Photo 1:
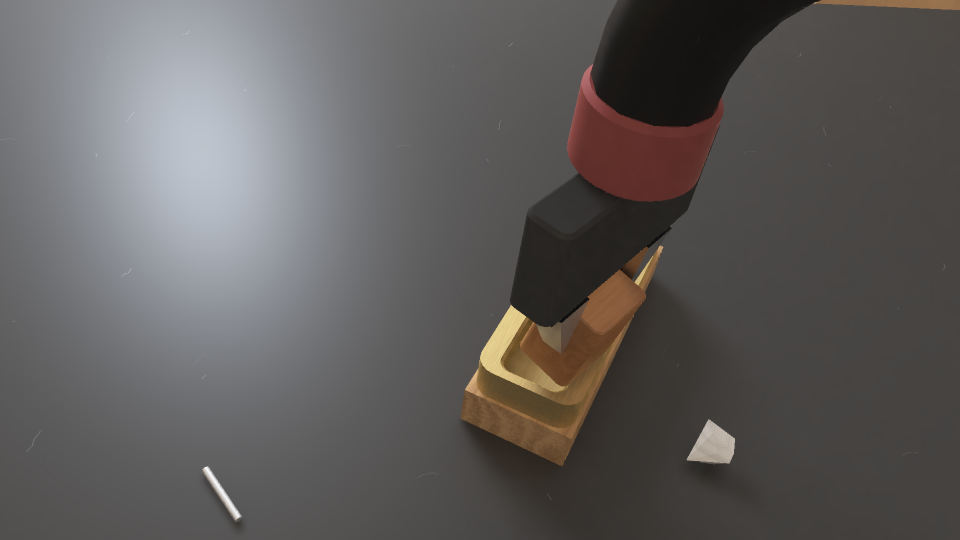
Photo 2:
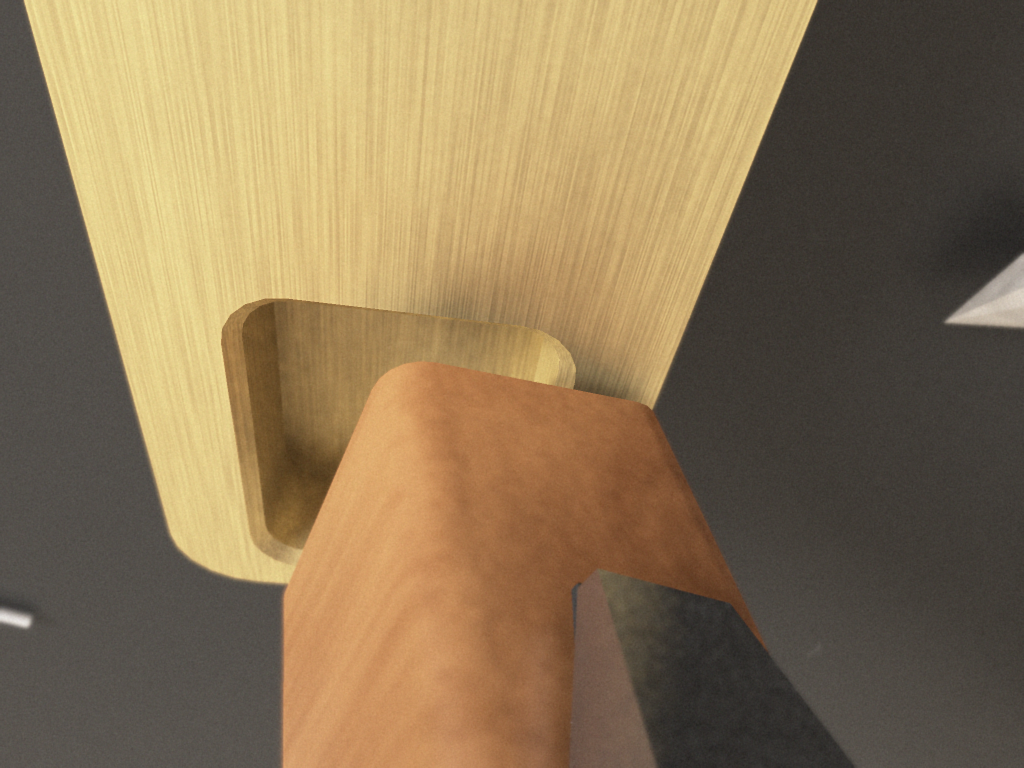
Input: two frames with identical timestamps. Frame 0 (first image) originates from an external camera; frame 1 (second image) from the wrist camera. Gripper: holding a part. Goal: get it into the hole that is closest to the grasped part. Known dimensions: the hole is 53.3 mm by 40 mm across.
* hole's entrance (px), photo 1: (547, 348)
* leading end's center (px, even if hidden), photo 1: (564, 347)
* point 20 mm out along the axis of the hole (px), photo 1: (552, 328)
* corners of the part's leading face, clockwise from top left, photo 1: (518, 346), (565, 309), (608, 347), (562, 388)
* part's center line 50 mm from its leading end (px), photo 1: (597, 298)
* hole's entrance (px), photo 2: (394, 466)
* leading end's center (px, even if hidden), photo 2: (460, 512)
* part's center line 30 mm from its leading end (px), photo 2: (504, 729)
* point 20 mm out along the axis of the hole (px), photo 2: (377, 591)
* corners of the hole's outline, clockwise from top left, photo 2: (232, 305), (569, 344), (506, 577), (265, 557)
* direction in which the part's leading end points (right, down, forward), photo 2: [-0.21, -0.68, 0.70]
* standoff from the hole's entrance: 0.007 m
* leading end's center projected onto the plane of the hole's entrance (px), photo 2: (462, 470)
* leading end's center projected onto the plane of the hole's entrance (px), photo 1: (562, 354)
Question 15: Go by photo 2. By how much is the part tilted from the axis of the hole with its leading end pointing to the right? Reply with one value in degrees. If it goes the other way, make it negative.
-12
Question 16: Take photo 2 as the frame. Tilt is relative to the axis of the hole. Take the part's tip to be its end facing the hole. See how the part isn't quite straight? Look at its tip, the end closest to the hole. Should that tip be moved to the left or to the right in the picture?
Right
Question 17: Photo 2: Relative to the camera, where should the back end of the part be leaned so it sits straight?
Away from the camera
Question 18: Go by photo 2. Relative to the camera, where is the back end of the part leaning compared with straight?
Toward the camera
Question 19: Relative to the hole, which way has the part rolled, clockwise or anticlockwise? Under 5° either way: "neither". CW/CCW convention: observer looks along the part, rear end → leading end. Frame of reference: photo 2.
clockwise
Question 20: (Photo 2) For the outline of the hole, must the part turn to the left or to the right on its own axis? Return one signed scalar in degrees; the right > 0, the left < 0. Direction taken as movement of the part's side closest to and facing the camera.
-16
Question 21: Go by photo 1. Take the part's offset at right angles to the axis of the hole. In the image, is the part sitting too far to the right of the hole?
Yes
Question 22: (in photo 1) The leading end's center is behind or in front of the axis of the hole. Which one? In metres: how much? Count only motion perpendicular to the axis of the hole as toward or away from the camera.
in front, 0.001 m
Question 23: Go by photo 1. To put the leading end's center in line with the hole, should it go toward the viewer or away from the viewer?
away
